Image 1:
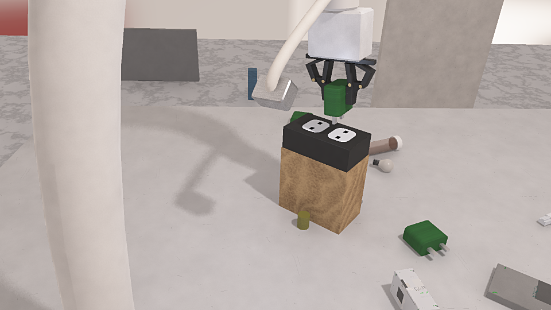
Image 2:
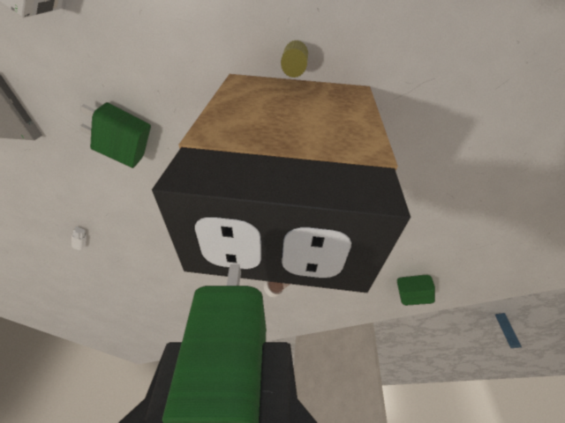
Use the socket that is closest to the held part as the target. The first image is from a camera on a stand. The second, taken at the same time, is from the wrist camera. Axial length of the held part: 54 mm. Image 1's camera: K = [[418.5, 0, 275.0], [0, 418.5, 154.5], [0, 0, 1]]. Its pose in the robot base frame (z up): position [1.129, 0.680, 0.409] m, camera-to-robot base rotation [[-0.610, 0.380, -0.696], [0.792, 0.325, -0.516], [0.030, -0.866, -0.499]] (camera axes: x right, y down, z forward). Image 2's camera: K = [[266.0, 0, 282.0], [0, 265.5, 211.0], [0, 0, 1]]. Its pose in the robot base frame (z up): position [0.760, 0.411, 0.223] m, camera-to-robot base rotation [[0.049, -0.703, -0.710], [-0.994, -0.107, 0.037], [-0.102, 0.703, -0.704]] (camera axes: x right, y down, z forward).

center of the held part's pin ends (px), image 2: [238, 280]
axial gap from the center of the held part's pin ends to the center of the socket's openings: 18 mm
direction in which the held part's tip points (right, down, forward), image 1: [0.05, 0.89, 0.44]
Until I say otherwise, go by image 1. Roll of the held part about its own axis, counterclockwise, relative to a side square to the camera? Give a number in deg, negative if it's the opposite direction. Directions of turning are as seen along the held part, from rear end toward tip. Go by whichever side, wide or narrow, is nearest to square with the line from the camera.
-26.8
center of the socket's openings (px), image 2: [229, 246]
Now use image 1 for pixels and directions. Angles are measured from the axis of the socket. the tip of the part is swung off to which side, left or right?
right
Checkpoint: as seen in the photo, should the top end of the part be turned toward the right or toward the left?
right
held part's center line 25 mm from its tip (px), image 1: [338, 104]
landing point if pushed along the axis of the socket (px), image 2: [246, 249]
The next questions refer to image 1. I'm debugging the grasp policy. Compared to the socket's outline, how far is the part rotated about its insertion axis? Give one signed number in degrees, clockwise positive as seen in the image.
-2.8°
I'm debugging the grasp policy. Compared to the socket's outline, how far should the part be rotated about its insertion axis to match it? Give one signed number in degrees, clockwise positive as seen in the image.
2.8°
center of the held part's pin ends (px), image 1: [338, 121]
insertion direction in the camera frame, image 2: [0.10, -0.70, 0.70]
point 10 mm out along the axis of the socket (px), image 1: [342, 128]
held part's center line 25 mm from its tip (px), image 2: [231, 336]
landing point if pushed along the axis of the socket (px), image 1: [336, 132]
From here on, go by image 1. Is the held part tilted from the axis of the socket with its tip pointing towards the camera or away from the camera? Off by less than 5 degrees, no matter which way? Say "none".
none
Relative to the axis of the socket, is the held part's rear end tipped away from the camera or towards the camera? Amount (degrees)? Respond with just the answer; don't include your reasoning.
2.6 degrees away
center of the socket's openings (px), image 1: [341, 134]
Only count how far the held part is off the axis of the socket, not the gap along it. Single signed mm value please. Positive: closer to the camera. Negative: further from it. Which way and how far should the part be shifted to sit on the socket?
5
